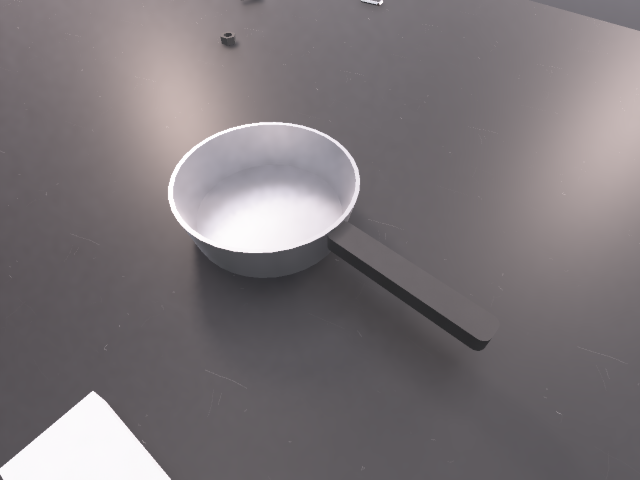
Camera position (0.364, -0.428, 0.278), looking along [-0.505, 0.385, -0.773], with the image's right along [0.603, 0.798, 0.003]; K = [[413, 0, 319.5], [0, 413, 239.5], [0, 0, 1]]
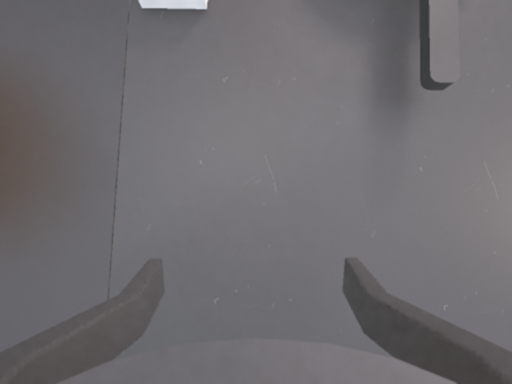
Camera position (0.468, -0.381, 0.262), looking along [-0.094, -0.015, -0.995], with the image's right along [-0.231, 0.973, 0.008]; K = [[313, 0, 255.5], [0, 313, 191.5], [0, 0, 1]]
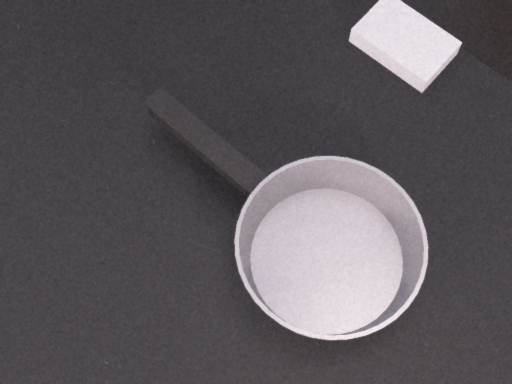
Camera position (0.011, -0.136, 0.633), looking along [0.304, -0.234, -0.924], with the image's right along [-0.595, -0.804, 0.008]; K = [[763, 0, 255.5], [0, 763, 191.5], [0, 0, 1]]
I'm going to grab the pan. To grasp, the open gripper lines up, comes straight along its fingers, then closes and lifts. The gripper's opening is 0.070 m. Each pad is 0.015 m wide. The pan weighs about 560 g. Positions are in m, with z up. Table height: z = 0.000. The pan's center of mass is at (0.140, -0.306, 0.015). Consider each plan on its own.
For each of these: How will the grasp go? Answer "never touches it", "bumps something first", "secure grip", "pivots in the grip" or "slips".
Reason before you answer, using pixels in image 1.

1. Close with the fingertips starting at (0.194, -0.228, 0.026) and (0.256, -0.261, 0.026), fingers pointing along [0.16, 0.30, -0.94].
Open fingertips: (384, 195) and (408, 260)
Their height above the table: 0.026 m
Way in: a finger hits the pan at (395, 255).
Answer: bumps something first

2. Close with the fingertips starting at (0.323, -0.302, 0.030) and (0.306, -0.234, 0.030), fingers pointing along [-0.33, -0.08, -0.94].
Open fingertips: (438, 356) and (486, 284)
Their height above the table: 0.030 m
Way in: clear.
The fingers overlap it by 0.014 m from their tips.
Width at the pads: 0.022 m
Once gripped, the pads press on it head-on.
Weight: about 560 g
Center of mass: (275, 208)
That's more twist than the pads can resist.
Answer: pivots in the grip
